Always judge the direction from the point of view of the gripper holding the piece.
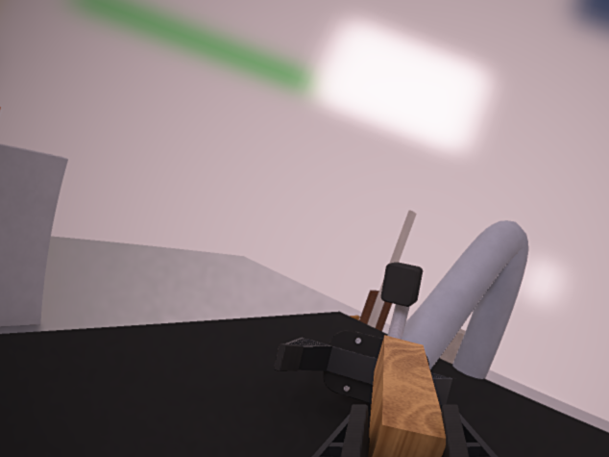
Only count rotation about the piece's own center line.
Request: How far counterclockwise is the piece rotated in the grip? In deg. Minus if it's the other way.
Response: -16
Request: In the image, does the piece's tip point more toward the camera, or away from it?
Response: away
